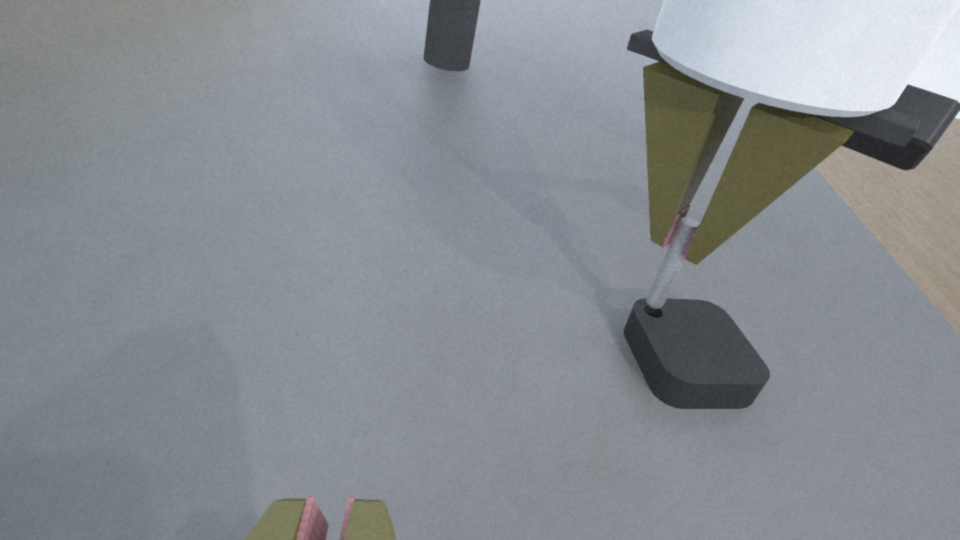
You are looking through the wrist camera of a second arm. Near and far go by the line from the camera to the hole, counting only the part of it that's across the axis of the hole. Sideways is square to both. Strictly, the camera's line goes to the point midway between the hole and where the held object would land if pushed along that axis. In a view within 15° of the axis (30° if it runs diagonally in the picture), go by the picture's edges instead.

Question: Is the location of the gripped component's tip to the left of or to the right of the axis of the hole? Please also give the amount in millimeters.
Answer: 1.2 mm left
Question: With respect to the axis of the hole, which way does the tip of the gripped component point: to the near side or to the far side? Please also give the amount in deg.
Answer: 3 degrees to the near side
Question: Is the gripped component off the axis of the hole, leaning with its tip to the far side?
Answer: no
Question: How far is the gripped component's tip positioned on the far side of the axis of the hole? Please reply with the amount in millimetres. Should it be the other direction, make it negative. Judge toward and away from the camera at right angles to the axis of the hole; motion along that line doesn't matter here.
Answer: -2.6
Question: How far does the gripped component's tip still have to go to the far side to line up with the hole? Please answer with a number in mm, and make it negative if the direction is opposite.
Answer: 2.6
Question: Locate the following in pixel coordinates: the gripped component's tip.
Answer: [652, 306]
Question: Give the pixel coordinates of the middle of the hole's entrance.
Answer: [653, 311]
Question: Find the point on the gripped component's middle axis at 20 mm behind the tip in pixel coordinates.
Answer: [669, 269]
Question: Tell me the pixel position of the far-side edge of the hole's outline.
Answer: [655, 306]
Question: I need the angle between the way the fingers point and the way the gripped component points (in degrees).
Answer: 6
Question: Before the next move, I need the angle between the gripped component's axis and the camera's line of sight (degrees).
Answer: 59
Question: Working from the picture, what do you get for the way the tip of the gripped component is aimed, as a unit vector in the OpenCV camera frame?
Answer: [-0.17, 0.82, 0.54]
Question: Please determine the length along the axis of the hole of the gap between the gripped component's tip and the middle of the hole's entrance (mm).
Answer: 4.1
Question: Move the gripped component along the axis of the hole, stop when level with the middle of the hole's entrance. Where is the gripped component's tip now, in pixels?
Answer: [649, 313]
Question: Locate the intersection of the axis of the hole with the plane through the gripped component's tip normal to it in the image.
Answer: [656, 304]
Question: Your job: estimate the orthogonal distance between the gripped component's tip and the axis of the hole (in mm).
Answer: 2.9
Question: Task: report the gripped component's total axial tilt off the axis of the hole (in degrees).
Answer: 3
